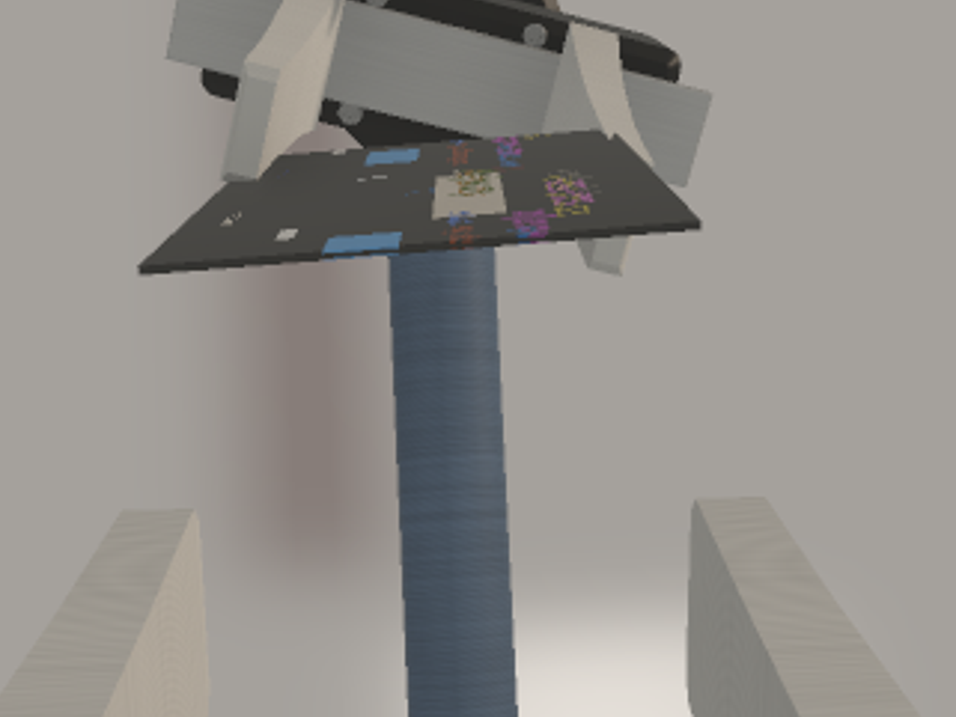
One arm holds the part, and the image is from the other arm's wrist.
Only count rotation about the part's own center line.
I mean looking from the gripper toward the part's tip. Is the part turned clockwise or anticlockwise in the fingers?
Clockwise

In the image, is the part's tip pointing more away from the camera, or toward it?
Toward

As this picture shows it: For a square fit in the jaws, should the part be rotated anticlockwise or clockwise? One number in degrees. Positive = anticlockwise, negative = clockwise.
-18.6
